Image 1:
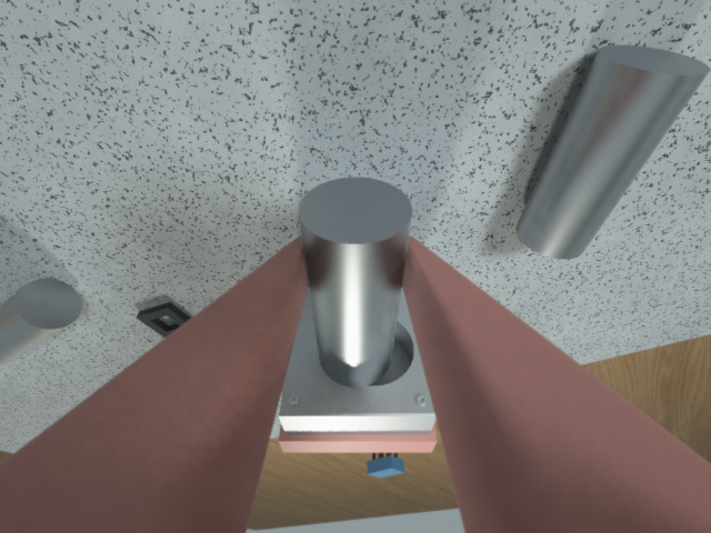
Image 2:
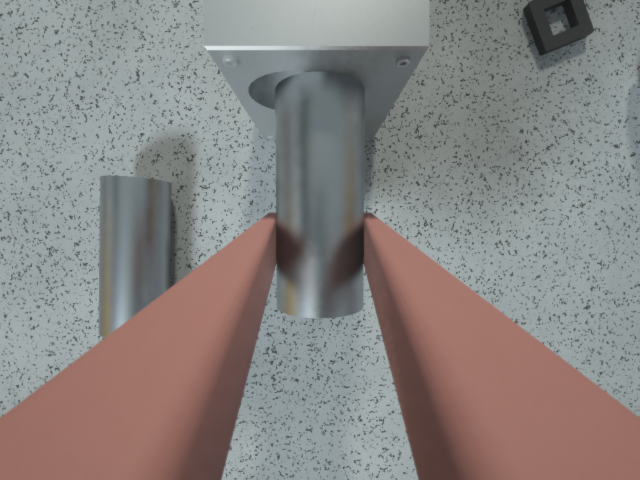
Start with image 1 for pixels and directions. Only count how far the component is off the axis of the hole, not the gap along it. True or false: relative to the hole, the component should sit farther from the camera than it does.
True
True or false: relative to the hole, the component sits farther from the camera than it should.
False
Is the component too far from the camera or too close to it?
Too close to the camera, by 3.4 mm.
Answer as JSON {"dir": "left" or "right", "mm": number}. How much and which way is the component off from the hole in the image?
{"dir": "left", "mm": 7.4}
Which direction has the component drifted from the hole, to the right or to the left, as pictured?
It has drifted to the left.
